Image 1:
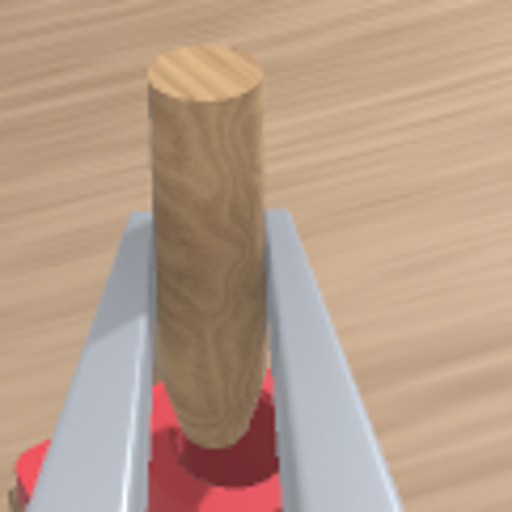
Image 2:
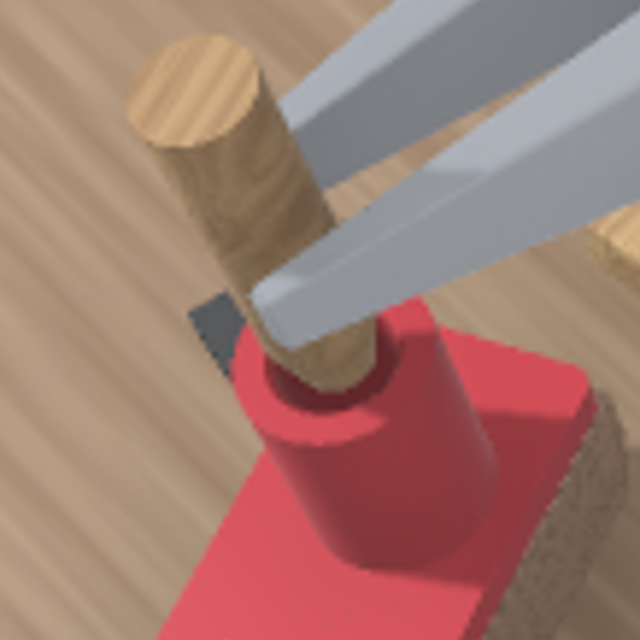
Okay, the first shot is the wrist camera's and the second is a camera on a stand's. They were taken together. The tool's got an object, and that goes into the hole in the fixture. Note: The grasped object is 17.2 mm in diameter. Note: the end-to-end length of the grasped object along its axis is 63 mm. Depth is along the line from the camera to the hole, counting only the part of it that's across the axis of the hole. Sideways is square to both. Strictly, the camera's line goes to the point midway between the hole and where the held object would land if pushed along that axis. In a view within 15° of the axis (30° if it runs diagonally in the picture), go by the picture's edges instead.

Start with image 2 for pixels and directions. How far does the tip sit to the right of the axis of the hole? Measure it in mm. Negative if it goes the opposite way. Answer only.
+0.4

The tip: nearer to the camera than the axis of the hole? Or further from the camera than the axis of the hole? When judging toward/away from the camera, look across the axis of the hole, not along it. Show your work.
Image 2: tip at (338,357), hole at (333,354)
Image 1: tip at (214,419), hole at (233,433)
Let g be the gap along the axis, d the offset away from image 2's camera, and s the offset to the right in image 2
s ≈ 0.4 mm
In image 2 it looks -0.7 mm out along the axis: 0.6 g + 0.8 d = -0.7
In image 1 it looks -3.1 mm across the axis (right is positive): 1.0 d - 0.1 s = -3.1
Solving: g = 2.9 mm, d = -3.1 mm
Final answer: nearer

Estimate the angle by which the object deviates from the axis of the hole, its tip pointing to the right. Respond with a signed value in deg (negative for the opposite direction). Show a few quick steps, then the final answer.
Tip at (338,357)
50 mm back along its center line: (225,150)
If it were straight, that would be at (229,146)
The difference has a component of 5.6 px to the left
At about 7.89 px/mm, that's 5.6 / 7.89 = 0.7 mm
Its rear end leans asin(0.7 / 50) = 1° that way, so its tip points to the right
Final answer: +1
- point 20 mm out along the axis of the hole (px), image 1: (231,331)
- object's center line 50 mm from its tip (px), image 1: (207,146)
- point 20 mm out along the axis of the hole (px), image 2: (293,276)
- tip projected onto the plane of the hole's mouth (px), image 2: (343,368)
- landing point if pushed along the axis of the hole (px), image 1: (214,433)
